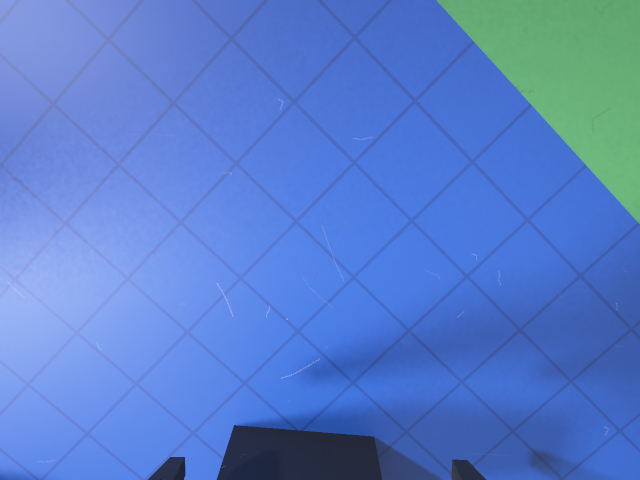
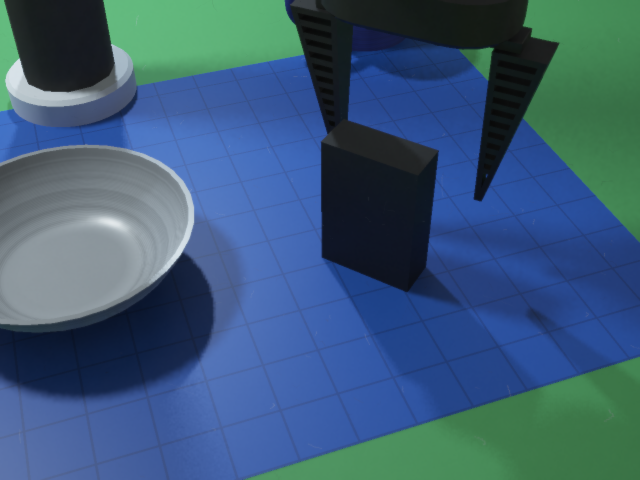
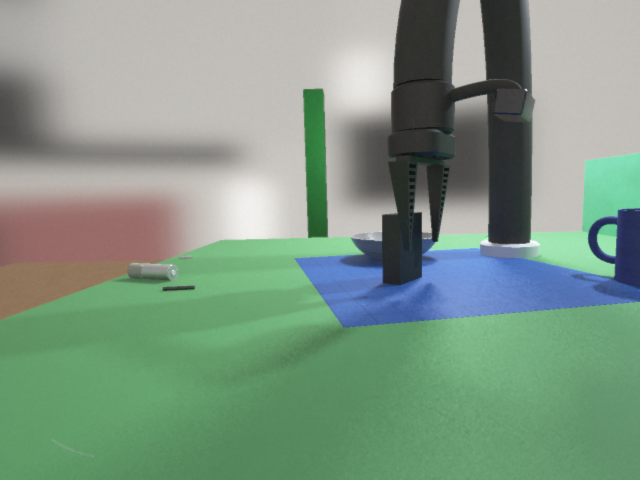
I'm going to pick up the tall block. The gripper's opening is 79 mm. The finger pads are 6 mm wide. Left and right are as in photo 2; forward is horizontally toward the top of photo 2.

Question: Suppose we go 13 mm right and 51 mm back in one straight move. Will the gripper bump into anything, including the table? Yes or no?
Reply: Yes
